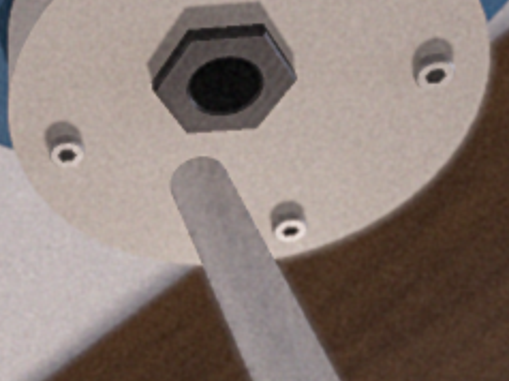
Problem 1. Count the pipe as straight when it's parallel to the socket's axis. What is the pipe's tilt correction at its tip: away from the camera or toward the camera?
The tip needs 12° toward the camera.
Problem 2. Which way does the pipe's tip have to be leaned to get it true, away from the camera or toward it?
Toward
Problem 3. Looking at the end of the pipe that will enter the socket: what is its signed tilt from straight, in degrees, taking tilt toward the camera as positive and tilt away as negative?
-12°
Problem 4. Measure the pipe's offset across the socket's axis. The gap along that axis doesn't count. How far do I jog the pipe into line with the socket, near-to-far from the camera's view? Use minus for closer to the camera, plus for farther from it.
+4 mm
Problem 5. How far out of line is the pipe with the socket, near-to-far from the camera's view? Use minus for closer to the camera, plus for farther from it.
-4 mm
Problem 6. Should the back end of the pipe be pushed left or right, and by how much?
Left, 9°
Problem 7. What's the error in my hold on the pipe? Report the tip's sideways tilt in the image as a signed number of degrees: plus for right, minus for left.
-9°
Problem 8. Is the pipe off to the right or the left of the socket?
It's off to the left.
